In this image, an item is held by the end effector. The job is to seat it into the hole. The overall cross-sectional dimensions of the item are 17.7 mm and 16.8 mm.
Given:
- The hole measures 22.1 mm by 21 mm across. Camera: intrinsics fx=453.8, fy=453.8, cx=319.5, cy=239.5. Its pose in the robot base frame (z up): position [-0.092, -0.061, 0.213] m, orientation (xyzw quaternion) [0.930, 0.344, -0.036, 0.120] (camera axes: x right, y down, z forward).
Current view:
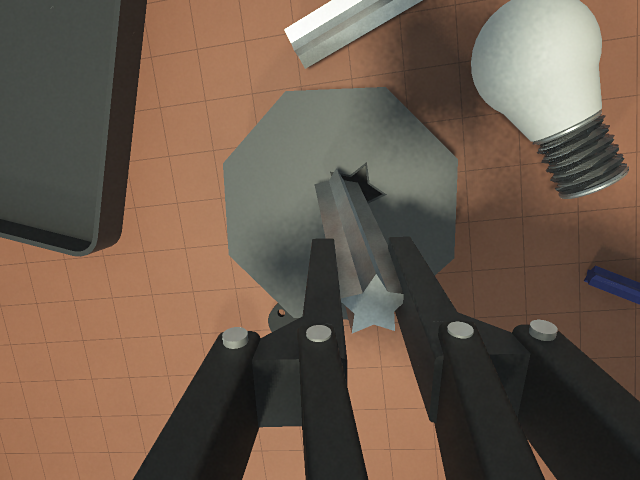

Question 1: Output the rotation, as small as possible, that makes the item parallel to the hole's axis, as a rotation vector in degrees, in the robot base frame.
[-3, -19, 0]
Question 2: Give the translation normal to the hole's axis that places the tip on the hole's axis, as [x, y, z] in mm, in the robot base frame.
[6.2, 3.8, 0.0]
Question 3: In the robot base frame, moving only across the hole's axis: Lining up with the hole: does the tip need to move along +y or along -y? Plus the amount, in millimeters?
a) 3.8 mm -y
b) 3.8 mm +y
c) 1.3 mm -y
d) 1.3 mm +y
b
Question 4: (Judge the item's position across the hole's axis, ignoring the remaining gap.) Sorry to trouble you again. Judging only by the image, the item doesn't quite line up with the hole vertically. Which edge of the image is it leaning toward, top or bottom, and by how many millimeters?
Top, 1.1 mm
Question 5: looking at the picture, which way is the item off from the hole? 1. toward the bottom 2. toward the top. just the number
2
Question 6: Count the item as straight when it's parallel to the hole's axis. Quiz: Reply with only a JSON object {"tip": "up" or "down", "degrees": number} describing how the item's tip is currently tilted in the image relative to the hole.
{"tip": "up", "degrees": 14.2}
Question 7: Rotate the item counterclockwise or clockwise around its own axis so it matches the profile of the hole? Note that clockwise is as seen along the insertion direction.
clockwise
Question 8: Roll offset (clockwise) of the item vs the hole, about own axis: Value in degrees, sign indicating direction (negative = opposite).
-21.5
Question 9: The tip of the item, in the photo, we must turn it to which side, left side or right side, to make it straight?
right
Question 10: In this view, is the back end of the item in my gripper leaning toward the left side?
No
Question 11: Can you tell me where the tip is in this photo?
(336, 190)
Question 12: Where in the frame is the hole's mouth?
(354, 192)
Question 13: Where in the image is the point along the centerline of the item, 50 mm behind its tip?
(354, 244)
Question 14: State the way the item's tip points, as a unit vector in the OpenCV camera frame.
[-0.08, -0.43, 0.90]
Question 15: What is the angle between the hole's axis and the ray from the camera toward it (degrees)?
7.0°
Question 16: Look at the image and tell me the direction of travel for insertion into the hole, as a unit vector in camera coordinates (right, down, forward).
[0.15, -0.20, 0.97]
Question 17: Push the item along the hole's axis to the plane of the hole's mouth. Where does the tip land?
(337, 189)
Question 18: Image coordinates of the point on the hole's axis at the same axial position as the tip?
(353, 193)
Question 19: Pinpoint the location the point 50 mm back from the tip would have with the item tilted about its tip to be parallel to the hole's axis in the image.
(316, 205)
